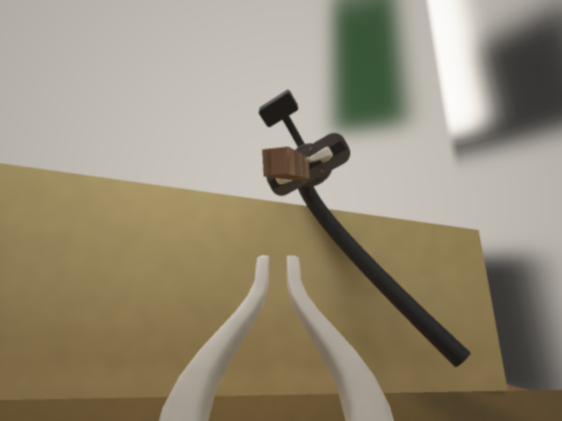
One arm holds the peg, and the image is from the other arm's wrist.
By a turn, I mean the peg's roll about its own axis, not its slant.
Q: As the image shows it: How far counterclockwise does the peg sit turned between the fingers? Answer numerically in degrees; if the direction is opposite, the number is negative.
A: -24.3
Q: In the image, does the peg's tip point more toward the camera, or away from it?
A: toward
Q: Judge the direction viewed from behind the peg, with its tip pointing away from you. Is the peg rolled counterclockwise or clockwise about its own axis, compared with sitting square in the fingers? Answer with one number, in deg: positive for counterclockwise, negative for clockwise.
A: 24.3
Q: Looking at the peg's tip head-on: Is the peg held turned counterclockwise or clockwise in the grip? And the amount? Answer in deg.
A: clockwise, 24.3 deg
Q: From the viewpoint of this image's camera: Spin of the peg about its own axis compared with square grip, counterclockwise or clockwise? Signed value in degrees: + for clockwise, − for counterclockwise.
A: 24.3
